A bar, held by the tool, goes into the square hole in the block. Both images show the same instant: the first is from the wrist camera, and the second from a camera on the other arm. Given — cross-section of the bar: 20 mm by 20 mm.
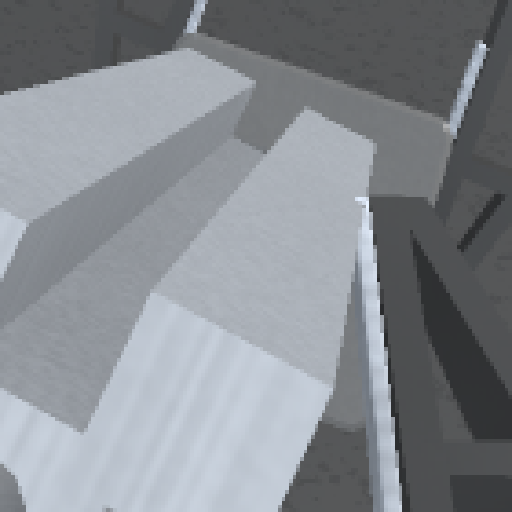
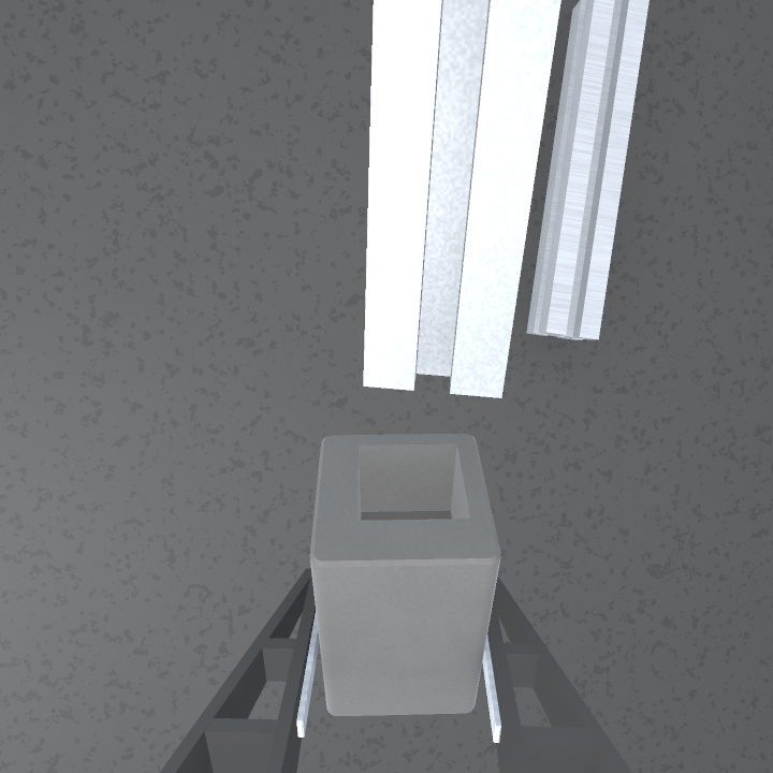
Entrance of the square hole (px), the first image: (246, 244)
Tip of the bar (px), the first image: (235, 191)
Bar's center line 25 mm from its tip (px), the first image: (212, 219)
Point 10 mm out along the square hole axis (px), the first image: (247, 244)
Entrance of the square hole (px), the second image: (410, 479)
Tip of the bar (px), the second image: (434, 362)
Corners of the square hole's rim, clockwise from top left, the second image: (358, 445), (456, 443), (470, 518), (357, 520)
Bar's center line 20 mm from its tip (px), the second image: (445, 237)
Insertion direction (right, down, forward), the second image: [0.00, 0.81, 0.58]
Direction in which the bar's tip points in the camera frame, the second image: [-0.04, 0.88, 0.46]
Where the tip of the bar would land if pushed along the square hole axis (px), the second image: (426, 494)
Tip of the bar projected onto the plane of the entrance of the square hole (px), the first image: (234, 198)
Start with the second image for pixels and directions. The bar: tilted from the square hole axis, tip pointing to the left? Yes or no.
Yes
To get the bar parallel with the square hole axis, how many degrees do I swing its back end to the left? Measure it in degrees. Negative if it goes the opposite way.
2
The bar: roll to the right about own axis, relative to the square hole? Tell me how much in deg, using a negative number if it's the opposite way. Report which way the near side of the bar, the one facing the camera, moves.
-8
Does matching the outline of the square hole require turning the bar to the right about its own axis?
Yes
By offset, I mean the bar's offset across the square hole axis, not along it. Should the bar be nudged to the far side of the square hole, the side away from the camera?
Yes
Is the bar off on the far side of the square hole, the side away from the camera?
No
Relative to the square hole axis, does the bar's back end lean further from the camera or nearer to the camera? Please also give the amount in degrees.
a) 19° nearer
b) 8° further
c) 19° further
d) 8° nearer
b
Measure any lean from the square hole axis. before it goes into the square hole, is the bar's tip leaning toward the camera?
yes
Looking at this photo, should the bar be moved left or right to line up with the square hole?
It should be moved left.
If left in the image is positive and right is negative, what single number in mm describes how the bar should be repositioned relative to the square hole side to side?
+3.2 mm
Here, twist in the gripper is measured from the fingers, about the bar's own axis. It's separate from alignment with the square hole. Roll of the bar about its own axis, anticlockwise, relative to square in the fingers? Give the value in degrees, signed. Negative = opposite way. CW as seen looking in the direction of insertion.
-25
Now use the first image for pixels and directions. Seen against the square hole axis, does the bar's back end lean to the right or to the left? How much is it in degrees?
5° left
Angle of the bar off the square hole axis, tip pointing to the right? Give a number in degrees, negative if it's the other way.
5
